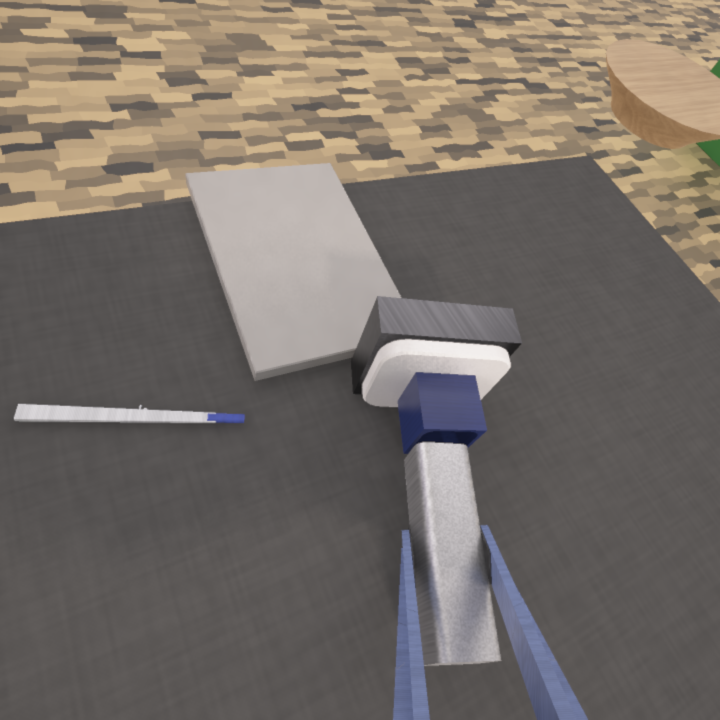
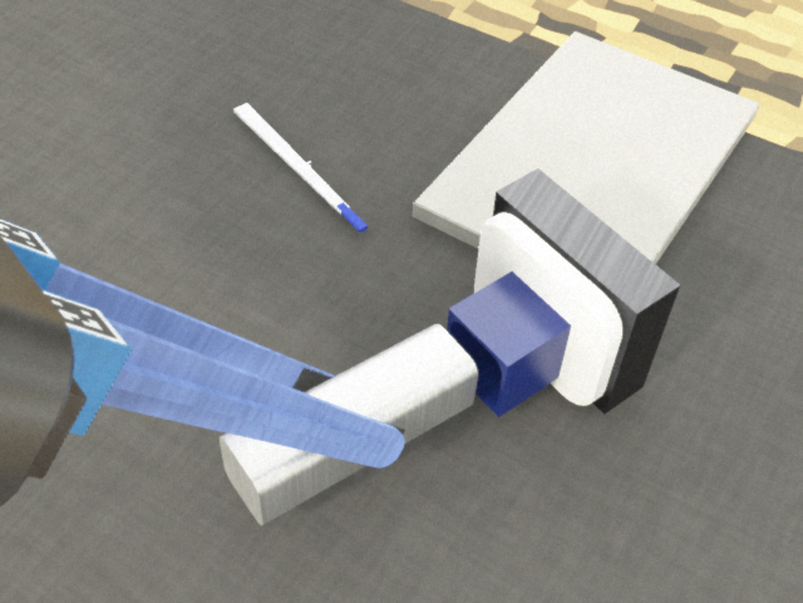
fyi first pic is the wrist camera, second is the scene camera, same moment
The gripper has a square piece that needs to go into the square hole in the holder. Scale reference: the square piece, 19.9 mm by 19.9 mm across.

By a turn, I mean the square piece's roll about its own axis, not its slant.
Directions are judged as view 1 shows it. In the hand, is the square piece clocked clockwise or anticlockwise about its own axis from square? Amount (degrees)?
17° clockwise
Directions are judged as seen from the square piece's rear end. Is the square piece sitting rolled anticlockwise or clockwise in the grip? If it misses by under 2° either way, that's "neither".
Clockwise
